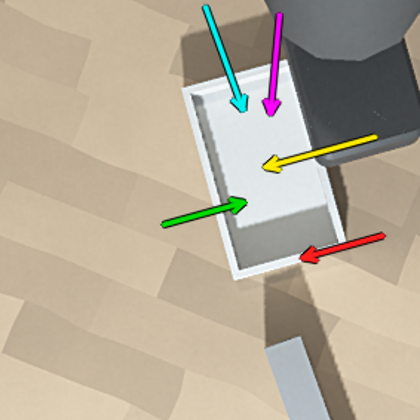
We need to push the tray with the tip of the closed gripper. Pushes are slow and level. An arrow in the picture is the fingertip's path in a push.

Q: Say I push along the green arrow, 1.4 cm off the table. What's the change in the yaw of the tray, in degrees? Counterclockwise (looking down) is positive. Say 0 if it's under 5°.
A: 8
